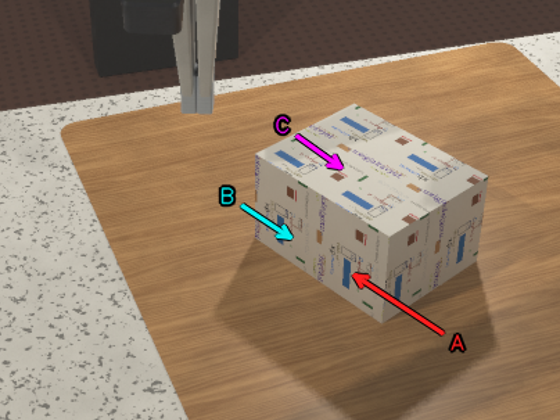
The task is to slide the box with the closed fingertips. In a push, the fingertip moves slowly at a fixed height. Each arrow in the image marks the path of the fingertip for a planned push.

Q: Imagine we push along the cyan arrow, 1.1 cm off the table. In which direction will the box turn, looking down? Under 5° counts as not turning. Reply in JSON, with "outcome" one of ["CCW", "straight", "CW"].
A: {"outcome": "CCW"}
